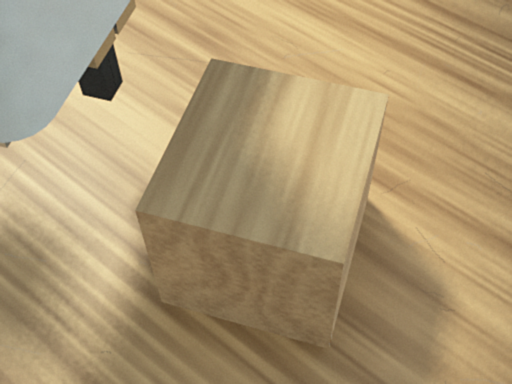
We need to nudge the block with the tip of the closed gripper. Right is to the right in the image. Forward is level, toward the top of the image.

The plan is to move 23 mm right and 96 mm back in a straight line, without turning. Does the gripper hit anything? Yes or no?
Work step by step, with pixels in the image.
Path of the gripper's tip: (103, 90) to (136, 318)
Height above the table: 40 mm to 40 mm
After 74 mm, a finger hits the block at (149, 237).
Answer: Yes
